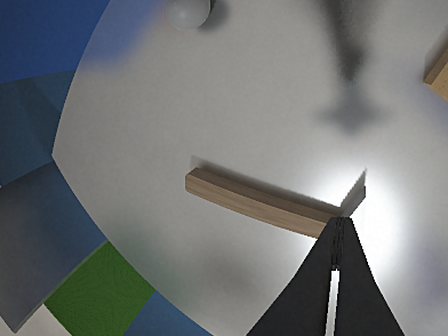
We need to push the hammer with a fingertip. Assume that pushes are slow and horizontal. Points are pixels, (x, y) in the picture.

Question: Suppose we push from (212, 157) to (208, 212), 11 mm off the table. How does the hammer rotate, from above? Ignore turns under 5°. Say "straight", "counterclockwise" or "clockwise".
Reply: counterclockwise
